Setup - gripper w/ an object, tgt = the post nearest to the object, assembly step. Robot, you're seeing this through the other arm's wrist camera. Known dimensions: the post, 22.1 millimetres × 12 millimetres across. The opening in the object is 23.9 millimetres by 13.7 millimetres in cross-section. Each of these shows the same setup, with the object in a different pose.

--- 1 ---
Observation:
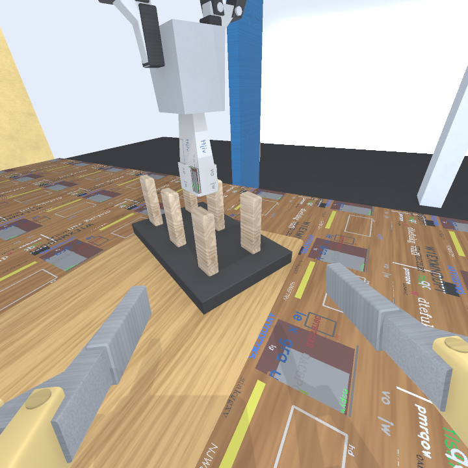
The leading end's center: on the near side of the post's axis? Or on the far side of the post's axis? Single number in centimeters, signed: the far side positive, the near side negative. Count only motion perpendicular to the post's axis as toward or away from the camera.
0.00
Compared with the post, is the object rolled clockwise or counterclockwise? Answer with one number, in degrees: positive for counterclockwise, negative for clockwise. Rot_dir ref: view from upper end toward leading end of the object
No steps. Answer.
0.0
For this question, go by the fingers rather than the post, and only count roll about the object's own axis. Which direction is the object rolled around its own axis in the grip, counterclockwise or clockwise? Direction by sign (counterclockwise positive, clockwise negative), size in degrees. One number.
0.0
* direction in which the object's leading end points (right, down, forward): [0.03, 0.86, 0.51]

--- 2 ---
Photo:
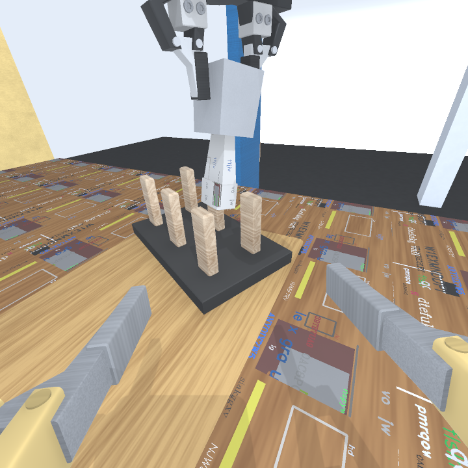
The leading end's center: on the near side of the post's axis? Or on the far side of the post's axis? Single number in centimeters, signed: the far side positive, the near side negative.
+0.47
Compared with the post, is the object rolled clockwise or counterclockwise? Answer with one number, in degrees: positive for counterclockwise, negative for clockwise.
-3.1
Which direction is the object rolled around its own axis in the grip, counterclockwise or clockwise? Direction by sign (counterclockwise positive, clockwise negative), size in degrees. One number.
-1.5
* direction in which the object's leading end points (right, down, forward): [-0.09, 0.92, 0.38]

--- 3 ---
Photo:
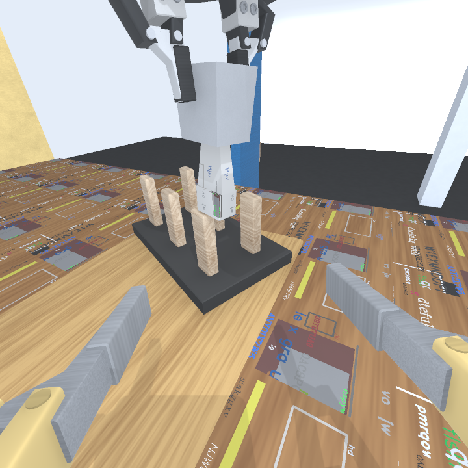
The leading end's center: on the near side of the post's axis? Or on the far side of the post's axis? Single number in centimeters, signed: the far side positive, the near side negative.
-0.70
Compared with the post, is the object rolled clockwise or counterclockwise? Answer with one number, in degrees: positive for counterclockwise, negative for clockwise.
+6.4
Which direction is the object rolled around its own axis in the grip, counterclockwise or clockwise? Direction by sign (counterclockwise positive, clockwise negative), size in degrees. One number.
+6.3
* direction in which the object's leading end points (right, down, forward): [-0.02, 0.85, 0.52]
